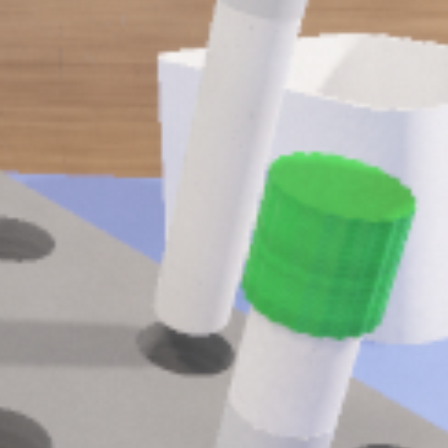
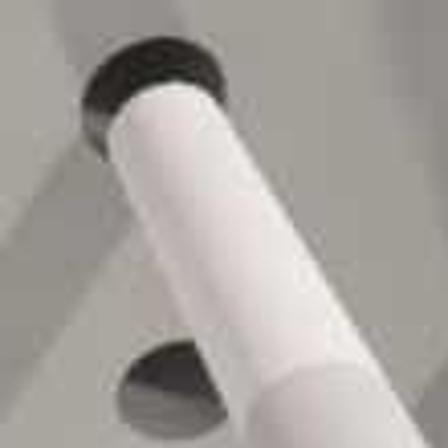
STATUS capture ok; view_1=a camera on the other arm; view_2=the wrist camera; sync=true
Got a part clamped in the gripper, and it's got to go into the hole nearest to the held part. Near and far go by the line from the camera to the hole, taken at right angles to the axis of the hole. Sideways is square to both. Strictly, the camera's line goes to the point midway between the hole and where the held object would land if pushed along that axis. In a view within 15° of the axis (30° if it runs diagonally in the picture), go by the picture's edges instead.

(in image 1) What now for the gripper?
It's lined up and straight, so slide it straight in.
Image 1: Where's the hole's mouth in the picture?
(185, 347)
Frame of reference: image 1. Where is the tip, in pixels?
(190, 316)
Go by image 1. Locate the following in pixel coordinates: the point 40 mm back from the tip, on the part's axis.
(245, 70)
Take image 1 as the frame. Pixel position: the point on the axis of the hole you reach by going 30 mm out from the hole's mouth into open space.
(224, 173)
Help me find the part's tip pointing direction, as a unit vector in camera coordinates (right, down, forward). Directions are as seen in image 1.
[-0.23, 0.86, 0.45]
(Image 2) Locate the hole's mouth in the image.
(153, 103)
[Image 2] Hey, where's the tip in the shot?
(162, 131)
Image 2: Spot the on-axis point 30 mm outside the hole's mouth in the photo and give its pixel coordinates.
(232, 252)
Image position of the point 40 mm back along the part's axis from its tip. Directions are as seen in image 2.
(281, 352)
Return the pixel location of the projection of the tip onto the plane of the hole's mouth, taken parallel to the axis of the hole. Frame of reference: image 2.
(149, 106)
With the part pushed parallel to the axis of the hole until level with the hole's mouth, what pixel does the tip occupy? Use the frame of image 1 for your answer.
(183, 347)
